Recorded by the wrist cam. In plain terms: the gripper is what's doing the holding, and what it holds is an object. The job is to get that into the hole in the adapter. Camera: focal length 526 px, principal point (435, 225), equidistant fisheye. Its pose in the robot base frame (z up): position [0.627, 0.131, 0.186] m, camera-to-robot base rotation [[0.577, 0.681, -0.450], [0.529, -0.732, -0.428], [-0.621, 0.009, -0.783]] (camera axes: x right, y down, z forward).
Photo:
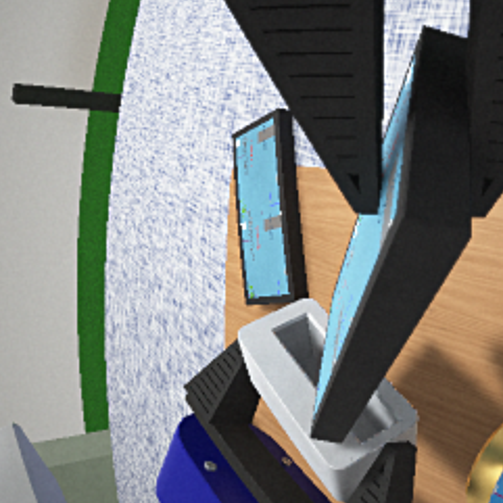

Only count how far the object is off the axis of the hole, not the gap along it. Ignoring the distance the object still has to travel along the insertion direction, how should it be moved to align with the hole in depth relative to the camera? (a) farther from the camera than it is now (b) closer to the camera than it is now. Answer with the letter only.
a

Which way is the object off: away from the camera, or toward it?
toward

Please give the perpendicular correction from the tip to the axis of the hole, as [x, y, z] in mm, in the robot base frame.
[-4.8, -1.1, -0.4]

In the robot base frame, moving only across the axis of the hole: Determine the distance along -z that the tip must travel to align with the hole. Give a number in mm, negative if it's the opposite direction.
+0.4

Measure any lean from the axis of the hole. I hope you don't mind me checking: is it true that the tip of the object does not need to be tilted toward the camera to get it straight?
No

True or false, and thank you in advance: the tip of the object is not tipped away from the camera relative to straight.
False

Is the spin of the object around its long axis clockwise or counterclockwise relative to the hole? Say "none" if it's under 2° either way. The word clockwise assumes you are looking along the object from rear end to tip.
Clockwise

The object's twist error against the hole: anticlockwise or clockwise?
The twist error is clockwise.

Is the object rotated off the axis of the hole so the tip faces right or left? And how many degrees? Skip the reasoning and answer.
11° left

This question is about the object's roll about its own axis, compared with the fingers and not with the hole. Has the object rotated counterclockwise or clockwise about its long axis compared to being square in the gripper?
Clockwise

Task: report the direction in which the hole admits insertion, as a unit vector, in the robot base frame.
[0.24, -0.87, -0.42]

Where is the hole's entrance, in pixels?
(330, 372)

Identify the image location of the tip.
(335, 365)

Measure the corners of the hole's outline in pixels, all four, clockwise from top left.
(274, 330), (307, 314), (397, 418), (361, 441)

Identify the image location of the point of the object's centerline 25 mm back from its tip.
(348, 334)

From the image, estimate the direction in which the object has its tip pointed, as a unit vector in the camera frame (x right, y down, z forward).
[-0.31, 0.61, 0.73]

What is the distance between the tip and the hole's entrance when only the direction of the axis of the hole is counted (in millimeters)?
9.6

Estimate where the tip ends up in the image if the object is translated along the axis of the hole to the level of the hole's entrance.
(337, 381)

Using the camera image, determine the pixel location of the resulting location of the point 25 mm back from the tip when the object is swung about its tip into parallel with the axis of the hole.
(330, 316)
